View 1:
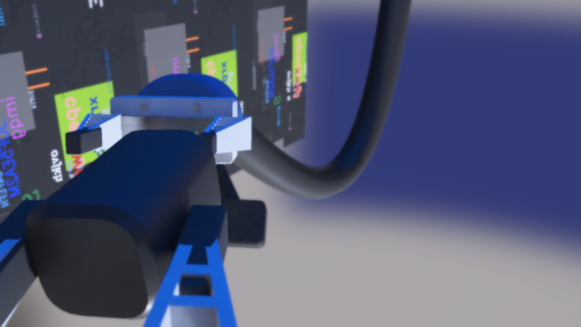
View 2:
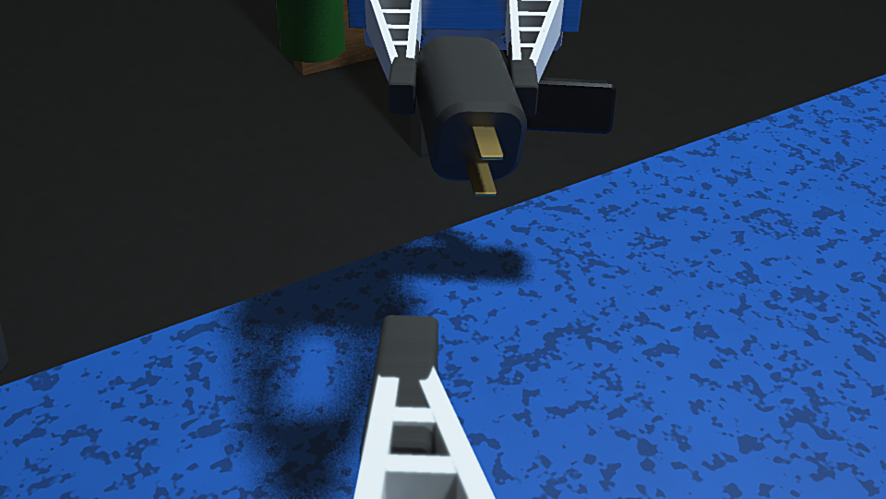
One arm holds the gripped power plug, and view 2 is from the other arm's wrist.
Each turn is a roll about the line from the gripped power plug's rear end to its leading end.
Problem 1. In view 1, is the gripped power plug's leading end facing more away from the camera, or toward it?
Away
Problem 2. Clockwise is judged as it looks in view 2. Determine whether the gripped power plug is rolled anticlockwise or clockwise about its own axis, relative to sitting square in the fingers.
Clockwise
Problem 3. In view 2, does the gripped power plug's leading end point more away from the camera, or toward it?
Toward
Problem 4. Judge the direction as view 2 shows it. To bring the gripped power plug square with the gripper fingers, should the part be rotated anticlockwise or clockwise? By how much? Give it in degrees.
Anticlockwise, 6 deg
